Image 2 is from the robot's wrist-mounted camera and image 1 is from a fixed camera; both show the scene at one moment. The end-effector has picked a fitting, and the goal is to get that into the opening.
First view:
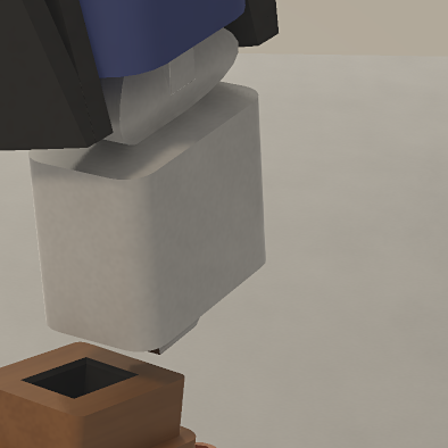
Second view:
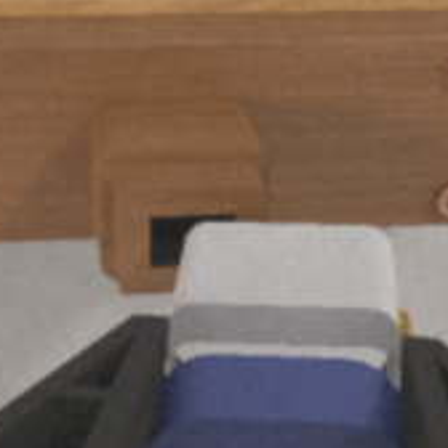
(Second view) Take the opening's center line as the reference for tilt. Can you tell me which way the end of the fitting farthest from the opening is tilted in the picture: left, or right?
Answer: Left
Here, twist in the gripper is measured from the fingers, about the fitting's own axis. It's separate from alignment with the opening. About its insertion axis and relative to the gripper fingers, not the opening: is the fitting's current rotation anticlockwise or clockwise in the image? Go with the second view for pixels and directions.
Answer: anticlockwise
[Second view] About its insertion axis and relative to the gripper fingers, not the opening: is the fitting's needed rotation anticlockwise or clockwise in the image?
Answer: clockwise
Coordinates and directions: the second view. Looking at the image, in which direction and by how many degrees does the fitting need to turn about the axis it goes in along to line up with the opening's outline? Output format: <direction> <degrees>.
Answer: clockwise 3
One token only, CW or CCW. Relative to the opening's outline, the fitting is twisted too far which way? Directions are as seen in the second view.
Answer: CCW
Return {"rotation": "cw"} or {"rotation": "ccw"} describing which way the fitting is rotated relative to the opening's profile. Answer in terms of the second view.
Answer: {"rotation": "ccw"}
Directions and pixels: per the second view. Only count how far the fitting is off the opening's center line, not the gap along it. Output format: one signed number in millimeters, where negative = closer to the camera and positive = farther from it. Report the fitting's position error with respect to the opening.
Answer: 6.4
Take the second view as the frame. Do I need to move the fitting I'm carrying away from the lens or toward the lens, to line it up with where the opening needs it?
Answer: I need to move it toward the lens.
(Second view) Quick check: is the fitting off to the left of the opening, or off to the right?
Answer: It's off to the right.
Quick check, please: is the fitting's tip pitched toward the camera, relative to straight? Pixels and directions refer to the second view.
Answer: No
